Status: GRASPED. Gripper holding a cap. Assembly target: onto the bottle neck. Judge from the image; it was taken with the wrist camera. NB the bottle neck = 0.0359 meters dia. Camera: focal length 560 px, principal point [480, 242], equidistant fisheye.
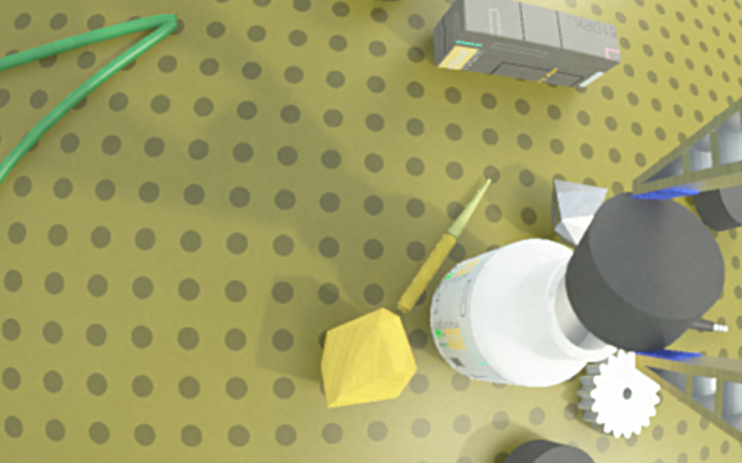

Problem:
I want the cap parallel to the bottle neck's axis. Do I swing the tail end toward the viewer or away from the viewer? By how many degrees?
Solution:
Away, 11°

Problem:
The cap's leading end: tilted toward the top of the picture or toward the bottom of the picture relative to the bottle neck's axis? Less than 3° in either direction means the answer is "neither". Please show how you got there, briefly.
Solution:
Leading end at [629, 290]
20 mm back along its center line: [657, 255]
If it were straight, that would be at [675, 283]
The difference has a component of 30.7 px toward the top of the picture
At about 3.64 px/mm, that's 30.7 / 3.64 = 8.4 mm
Its tail end leans asin(8.4 / 20) = 25° that way, so its leading end points toward the bottom of the picture
Final answer: Down

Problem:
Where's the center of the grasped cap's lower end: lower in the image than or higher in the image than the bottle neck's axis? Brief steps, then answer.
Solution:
Leading end at [629, 290], bottle neck at [591, 306]
Gap along the axis ≈ 18.0 mm
Pushed straight on, it lands at [594, 296]
Its miss has a component of 9.6 px toward the top of the picture
Scale that way ≈ 3.05 px/mm
Offset = 9.6 / 3.05 = 3.1 mm
Final answer: Higher

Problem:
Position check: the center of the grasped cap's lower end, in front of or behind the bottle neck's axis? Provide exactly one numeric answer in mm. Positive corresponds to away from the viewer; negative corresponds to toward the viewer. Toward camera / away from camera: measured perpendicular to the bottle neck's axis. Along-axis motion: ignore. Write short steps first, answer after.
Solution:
Leading end at [629, 290], bottle neck at [591, 306]
Gap along the axis ≈ 18.0 mm
Pushed straight on, it lands at [594, 296]
Its miss has a component of 3.5 px away from the viewer
Scale that way ≈ 2.43 px/mm
Offset = 3.5 / 2.43 = 1.4 mm
Final answer: 1.4
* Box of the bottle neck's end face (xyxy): [547, 254, 631, 358]
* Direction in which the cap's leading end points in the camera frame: [-0.17, 0.56, 0.81]
